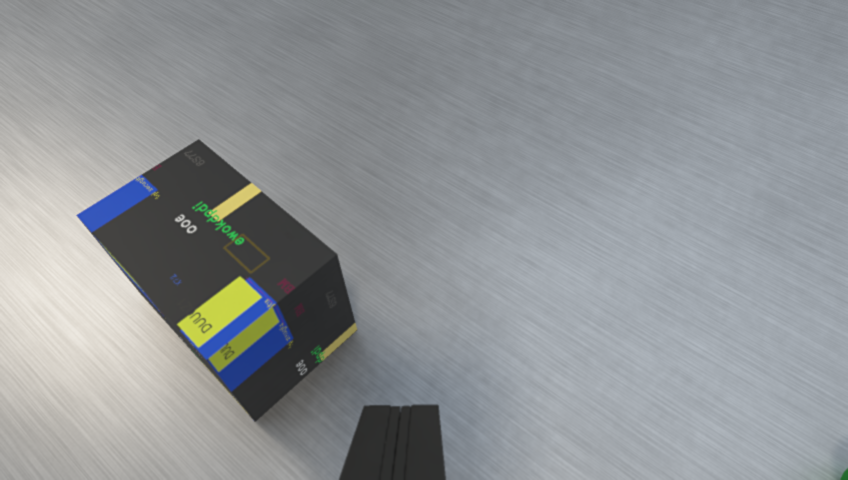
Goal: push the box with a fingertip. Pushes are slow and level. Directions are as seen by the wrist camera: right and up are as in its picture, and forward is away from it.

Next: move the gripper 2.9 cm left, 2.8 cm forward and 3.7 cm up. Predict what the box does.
It slides, and turns counterclockwise by about 10° (seen from above).

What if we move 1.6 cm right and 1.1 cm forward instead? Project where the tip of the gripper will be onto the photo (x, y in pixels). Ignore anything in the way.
(463, 423)

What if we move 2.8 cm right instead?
(516, 437)

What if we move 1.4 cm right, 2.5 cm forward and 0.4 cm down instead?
(455, 420)

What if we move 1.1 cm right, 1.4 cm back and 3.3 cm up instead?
(449, 309)
